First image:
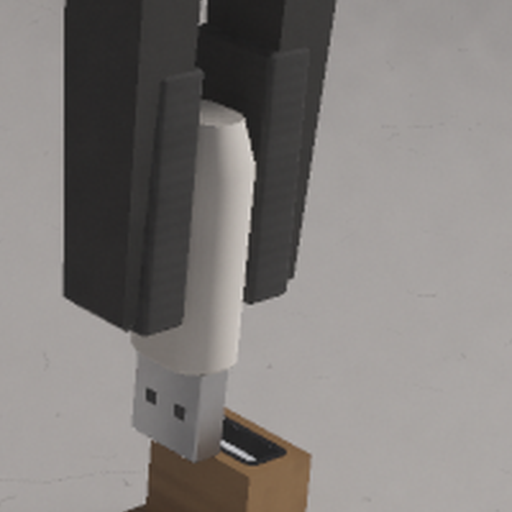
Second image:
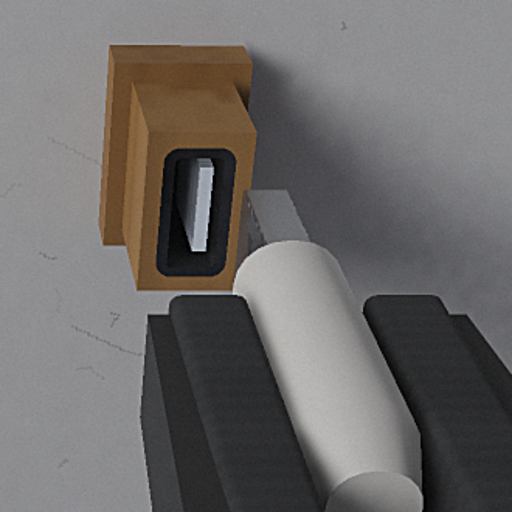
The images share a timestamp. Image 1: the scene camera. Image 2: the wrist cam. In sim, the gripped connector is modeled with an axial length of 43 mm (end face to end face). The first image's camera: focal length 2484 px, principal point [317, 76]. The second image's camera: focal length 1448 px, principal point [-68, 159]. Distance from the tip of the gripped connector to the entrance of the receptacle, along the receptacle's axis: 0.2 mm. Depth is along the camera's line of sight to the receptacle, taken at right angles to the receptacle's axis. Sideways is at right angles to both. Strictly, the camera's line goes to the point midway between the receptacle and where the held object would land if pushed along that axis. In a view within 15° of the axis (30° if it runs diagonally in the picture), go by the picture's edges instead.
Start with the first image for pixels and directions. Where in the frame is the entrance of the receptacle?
[231, 438]

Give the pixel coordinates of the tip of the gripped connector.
[175, 441]

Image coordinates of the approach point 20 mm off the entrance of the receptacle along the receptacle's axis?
[244, 291]

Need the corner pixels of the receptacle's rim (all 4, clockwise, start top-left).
[183, 424], [212, 414], [279, 452], [250, 462]

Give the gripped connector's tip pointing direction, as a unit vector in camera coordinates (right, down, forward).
[-0.10, 0.95, 0.30]

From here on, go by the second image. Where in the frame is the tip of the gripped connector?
[259, 241]

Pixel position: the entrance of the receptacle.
[195, 213]

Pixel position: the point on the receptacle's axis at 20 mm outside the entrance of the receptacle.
[232, 320]

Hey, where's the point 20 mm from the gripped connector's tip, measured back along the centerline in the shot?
[302, 350]

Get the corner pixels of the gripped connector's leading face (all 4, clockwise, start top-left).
[242, 188], [287, 188], [275, 292], [231, 291]

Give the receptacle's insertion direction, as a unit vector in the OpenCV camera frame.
[0.00, -0.44, 0.90]

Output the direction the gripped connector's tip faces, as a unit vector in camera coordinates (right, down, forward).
[0.01, -0.44, 0.90]

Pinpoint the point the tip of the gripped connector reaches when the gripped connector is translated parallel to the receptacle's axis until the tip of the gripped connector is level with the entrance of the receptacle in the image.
[259, 240]

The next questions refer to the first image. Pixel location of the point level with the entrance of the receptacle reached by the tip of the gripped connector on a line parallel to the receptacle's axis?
[175, 442]

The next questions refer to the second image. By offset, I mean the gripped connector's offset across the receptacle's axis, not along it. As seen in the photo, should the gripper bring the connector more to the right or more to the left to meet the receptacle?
It should bring it more to the left.

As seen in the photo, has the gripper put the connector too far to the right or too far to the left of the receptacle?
It has put it too far to the right.

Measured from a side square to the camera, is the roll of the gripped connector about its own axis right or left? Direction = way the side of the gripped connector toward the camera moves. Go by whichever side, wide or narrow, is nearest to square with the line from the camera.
Right

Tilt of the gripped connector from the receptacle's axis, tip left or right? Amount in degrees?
1° right

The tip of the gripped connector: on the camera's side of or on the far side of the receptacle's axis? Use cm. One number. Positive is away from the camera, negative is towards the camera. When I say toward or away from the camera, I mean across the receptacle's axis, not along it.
0.5

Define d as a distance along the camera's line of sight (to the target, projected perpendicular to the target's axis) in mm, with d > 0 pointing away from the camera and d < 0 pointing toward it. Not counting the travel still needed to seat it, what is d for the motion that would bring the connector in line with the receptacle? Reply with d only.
-5
